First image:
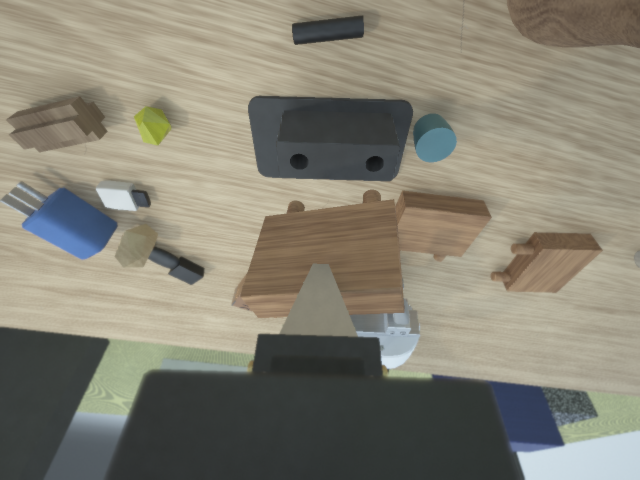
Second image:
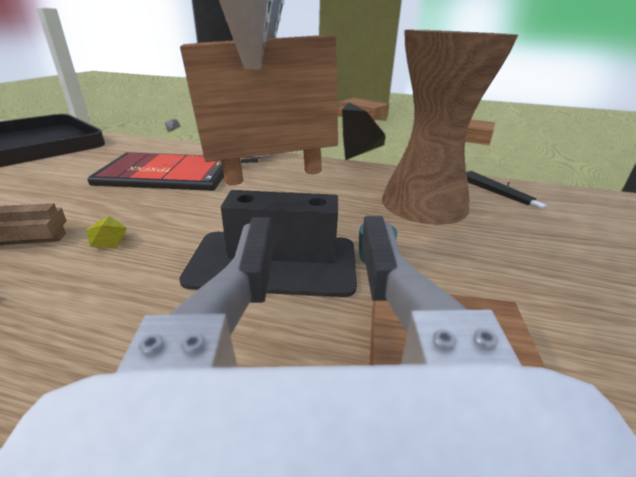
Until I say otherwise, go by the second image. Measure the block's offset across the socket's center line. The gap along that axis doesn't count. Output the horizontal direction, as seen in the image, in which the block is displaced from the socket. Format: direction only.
left
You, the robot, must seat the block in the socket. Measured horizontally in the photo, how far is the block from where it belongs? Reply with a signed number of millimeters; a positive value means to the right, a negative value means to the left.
-3 mm
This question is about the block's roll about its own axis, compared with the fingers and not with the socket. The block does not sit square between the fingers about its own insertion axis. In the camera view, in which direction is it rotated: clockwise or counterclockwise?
Counterclockwise
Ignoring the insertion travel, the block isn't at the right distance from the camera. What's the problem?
It's too close to the camera.
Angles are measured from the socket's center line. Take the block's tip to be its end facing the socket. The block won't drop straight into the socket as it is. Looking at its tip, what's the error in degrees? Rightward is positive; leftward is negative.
+4.5°
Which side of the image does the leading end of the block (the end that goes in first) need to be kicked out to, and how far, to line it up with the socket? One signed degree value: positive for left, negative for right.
4.5°
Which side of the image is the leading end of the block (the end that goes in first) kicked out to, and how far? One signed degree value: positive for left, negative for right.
-4.5°
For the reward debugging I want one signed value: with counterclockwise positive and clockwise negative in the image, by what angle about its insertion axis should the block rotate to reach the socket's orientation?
-16.6°
